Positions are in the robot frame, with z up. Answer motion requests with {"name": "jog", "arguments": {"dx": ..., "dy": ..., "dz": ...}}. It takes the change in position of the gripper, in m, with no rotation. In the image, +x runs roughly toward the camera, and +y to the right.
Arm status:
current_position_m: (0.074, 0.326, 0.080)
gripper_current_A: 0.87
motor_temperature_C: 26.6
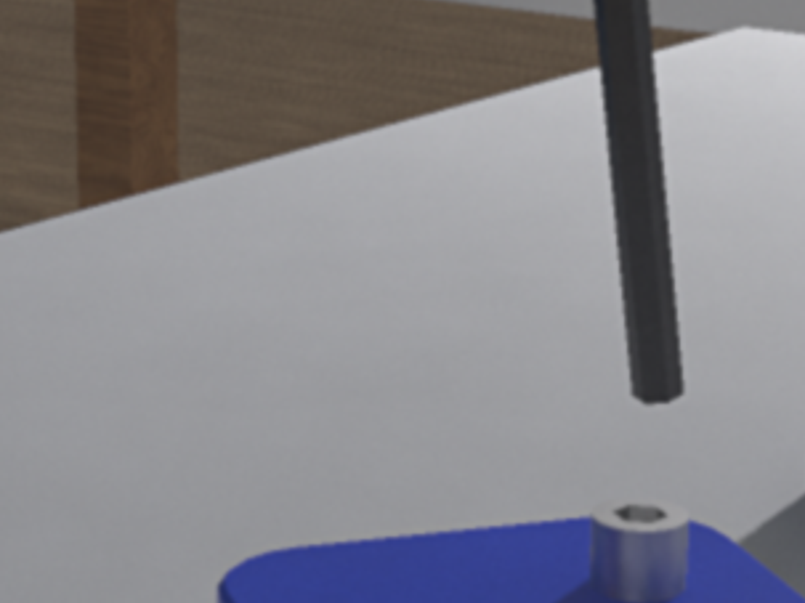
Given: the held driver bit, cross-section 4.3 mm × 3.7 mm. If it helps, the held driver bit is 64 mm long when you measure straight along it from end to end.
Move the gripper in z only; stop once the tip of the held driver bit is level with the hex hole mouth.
{"name": "jog", "arguments": {"dx": 0.000, "dy": 0.000, "dz": -0.010}}
